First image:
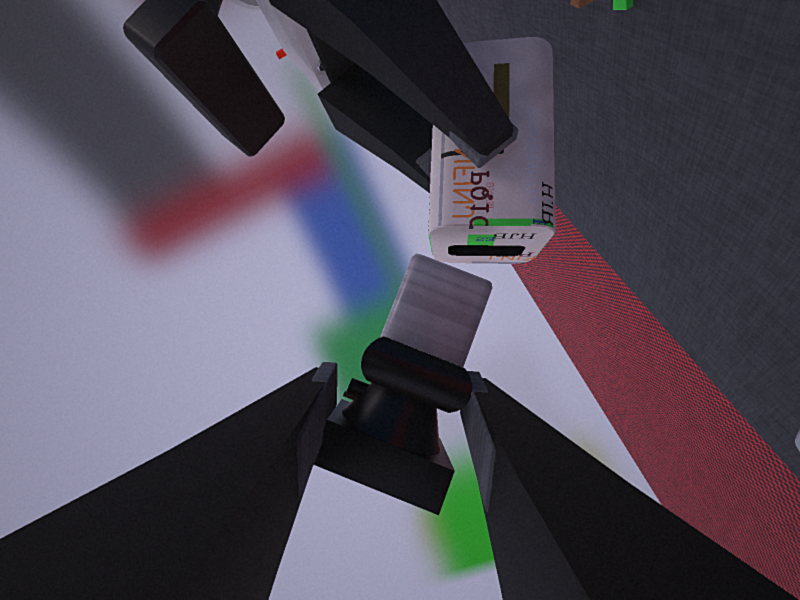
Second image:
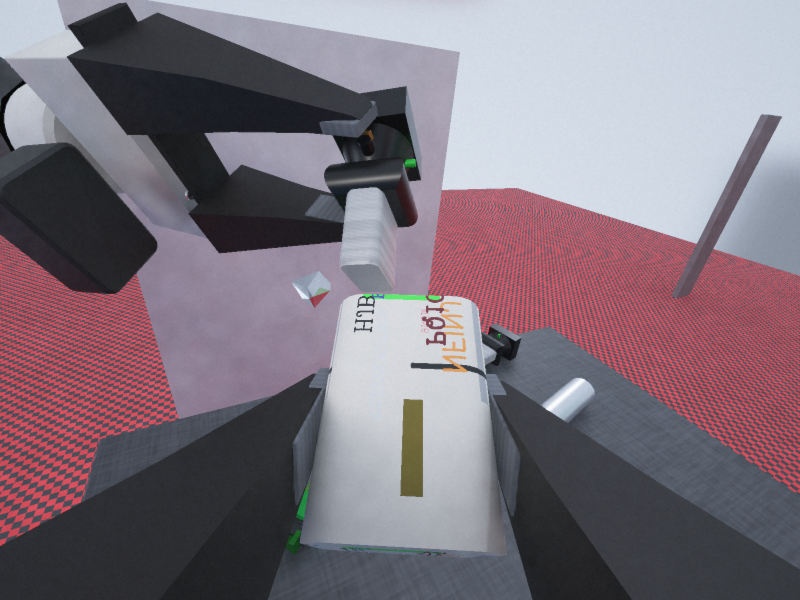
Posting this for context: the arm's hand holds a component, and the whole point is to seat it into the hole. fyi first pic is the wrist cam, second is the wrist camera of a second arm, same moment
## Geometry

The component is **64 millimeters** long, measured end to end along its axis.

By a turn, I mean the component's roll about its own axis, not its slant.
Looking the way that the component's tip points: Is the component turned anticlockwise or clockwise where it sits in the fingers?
Clockwise
